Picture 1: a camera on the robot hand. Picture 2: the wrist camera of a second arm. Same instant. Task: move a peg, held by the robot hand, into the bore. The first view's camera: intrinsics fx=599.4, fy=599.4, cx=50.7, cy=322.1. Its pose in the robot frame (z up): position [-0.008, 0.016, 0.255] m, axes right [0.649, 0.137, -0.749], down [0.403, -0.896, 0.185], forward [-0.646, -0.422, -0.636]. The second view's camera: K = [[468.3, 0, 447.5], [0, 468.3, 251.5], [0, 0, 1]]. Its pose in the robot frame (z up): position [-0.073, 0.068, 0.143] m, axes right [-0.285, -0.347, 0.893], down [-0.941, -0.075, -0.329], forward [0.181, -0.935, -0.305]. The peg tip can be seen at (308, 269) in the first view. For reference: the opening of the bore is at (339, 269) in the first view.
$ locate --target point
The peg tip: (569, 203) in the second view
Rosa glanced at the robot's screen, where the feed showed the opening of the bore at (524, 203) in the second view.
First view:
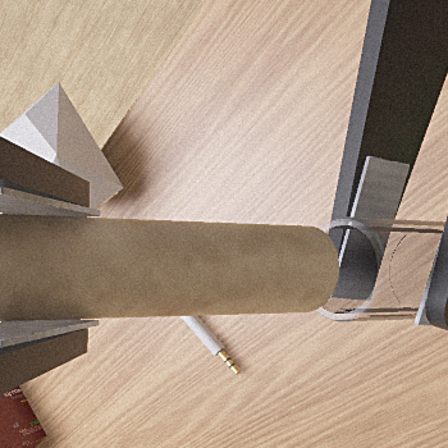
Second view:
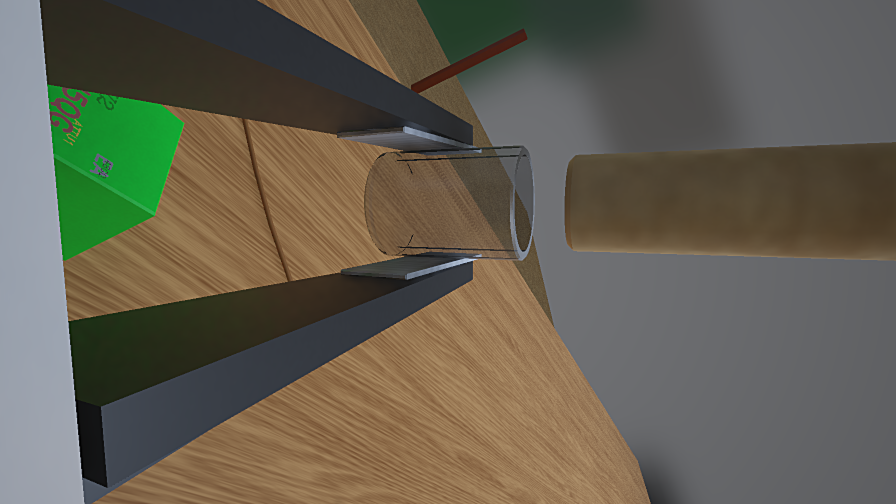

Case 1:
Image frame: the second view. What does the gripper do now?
It's lined up and straight, so guide it straight in.
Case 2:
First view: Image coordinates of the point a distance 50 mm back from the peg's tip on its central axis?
(77, 268)
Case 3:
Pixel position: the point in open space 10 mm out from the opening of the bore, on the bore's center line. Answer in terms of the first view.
(300, 269)
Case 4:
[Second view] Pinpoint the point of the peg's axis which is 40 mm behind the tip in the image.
(844, 202)
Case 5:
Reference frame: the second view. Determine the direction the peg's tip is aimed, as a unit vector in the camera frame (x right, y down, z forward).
[-0.94, -0.03, 0.35]
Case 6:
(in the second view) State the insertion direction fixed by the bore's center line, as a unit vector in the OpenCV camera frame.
[-0.94, -0.03, 0.35]
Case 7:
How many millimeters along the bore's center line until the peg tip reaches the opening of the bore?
8.0 mm
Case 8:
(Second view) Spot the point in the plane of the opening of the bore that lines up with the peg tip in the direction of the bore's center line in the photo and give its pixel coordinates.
(524, 203)
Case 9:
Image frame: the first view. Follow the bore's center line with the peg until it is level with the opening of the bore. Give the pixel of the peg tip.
(339, 269)
